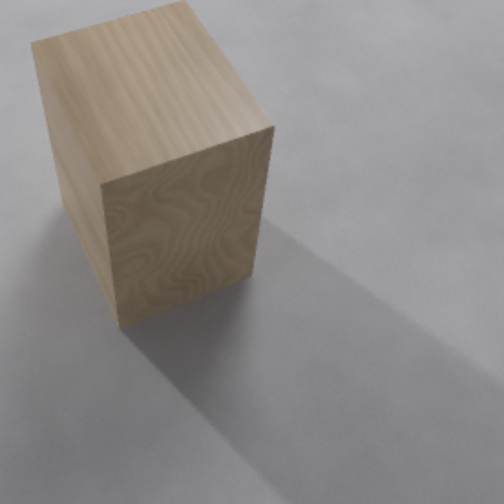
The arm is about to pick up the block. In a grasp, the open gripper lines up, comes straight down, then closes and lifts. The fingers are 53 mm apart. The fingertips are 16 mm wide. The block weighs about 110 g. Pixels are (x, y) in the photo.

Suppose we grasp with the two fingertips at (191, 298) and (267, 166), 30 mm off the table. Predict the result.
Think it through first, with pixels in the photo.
Way in: clear.
The fingers overlap it by 41 mm from their tips.
They meet a corner or a slope.
That's too steep for friction to hold.
Answer: It slips out as the fingers close.
